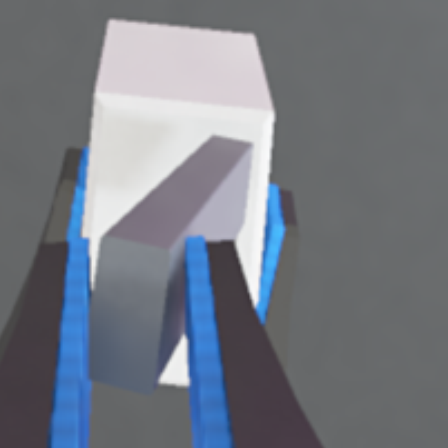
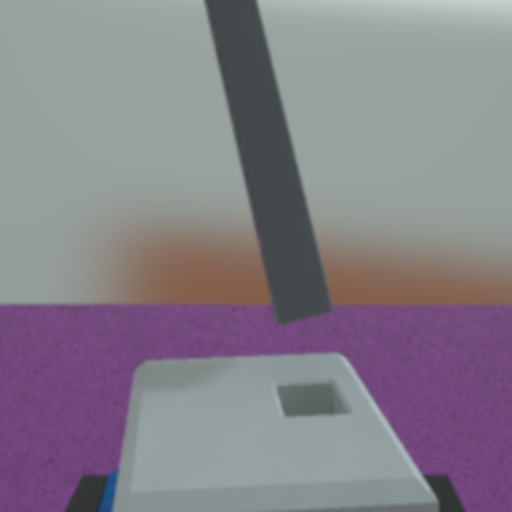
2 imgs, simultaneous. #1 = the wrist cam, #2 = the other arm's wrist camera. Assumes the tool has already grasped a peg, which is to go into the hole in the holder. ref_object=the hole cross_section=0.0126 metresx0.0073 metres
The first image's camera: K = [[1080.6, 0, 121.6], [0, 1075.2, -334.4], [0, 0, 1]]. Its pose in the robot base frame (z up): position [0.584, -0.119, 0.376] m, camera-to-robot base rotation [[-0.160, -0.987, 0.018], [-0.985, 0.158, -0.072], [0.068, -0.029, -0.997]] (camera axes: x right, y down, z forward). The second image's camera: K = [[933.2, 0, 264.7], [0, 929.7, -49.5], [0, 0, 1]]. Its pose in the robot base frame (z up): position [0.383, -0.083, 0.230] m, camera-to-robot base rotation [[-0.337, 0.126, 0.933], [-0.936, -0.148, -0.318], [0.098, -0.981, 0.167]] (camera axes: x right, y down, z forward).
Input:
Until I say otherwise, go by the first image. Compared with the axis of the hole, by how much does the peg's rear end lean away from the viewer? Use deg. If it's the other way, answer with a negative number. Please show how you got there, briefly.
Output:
Tip at (227, 178)
50 mm back along its center line: (174, 249)
If it were straight, that would be at (251, 371)
The difference has a component of 116.5 px toward the viewer
At about 8.85 px/mm, that's 116.5 / 8.85 = 13.2 mm
Its rear end leans asin(13.2 / 50) = 15° that way, so its tip points away from the viewer
Answer: -15
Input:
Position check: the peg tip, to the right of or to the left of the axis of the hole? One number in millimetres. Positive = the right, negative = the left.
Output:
3.1
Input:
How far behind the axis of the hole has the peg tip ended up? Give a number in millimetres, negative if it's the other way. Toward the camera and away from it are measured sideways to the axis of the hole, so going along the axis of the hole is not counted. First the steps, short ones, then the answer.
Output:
The first image: tip at (227, 178), hole at (213, 231)
The second image: tip at (304, 318), hole at (309, 396)
Let g be the gap along the axis, d the offset away from the first image's camera, and s the offset to the right in the first image
s ≈ 3.1 mm
In the first image it looks -7.3 mm out along the axis: 0.43 g + 0.9 d - 0.02 s = -7.3
In the second image it looks 9.5 mm out along the axis: 0.96 g - 0.27 d + 0.09 s = 9.5
Solving: g = 6.5 mm, d = -11.1 mm
Answer: -11.1
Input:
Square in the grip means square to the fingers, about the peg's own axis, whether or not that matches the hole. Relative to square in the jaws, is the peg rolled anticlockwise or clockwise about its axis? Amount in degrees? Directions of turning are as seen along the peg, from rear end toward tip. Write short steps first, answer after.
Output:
Across its tip, its midline runs from (206, 174) to (249, 183)
Square in the fingers, that would run from (206, 178) to (249, 179)
So it's rolled about 10° clockwise
Answer: clockwise, 10°
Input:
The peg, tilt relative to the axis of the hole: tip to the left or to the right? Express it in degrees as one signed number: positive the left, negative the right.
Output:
-9
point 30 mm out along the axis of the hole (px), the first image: (222, 337)
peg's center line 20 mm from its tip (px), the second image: (269, 170)
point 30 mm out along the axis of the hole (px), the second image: (304, 142)
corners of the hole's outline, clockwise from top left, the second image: (274, 382), (331, 379), (349, 412), (285, 415)
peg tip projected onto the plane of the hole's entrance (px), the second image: (305, 368)
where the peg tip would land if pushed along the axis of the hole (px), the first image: (225, 161)
